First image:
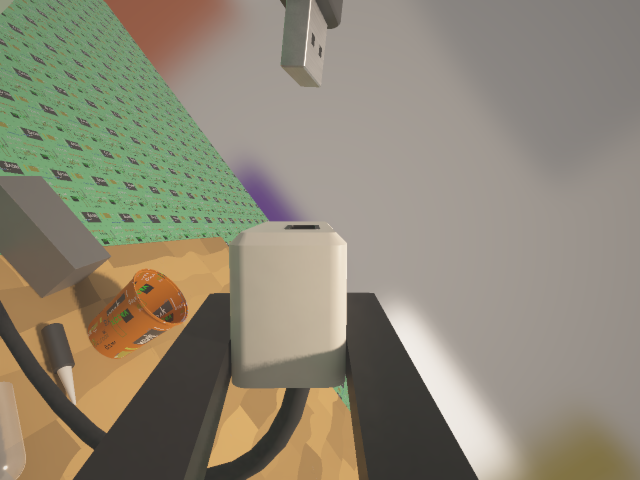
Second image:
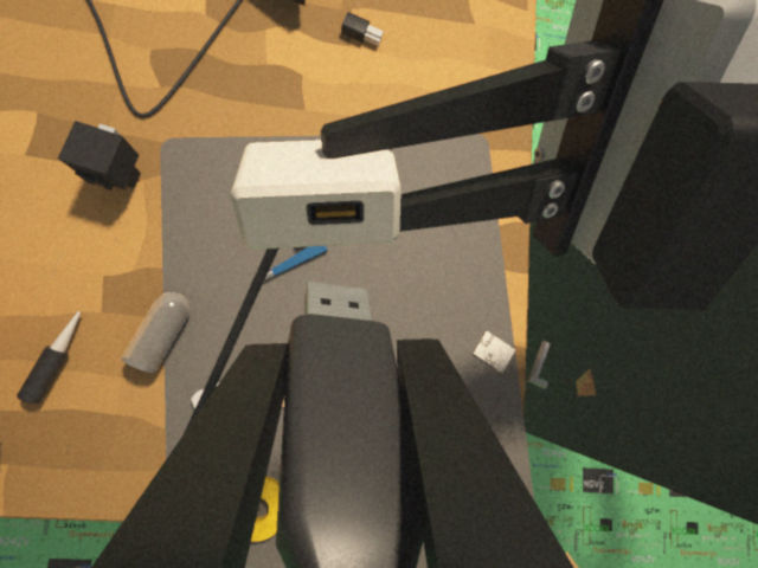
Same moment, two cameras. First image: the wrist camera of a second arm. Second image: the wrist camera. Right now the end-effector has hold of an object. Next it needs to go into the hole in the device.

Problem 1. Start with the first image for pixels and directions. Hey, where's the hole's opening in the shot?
(302, 227)
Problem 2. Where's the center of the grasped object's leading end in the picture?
(302, 78)
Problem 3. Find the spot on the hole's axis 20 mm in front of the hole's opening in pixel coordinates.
(302, 121)
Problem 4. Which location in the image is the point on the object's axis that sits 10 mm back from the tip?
(307, 21)
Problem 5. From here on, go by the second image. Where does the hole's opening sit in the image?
(335, 213)
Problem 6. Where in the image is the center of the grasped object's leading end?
(336, 293)
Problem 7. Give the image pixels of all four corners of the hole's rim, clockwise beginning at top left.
(309, 205), (360, 203), (361, 219), (311, 222)
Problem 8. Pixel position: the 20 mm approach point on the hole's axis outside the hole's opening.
(335, 266)
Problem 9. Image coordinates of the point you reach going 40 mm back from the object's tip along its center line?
(349, 490)
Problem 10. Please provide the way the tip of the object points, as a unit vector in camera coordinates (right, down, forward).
[-0.12, -0.61, 0.79]
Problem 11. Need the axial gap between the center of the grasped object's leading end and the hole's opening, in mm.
28.0 mm
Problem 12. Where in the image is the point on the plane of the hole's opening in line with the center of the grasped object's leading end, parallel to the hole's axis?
(335, 213)
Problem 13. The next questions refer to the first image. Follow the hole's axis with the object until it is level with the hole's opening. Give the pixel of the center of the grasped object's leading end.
(302, 227)
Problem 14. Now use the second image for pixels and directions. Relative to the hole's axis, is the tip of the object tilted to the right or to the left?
Left
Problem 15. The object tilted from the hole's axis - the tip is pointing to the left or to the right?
Left
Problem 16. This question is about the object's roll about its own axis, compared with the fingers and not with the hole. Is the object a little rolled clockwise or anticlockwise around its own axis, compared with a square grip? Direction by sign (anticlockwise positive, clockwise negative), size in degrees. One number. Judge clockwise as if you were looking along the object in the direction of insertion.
-15
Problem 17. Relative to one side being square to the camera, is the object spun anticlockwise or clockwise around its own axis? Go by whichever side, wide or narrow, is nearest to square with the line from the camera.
Clockwise
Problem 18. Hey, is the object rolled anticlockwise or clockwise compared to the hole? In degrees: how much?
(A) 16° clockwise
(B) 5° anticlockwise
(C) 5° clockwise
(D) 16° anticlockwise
A
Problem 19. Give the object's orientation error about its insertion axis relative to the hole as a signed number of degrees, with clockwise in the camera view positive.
16°
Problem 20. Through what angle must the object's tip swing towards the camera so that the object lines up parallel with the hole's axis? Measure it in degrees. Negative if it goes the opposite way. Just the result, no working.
6
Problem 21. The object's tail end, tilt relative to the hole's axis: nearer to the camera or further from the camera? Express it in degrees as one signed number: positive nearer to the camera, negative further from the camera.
6
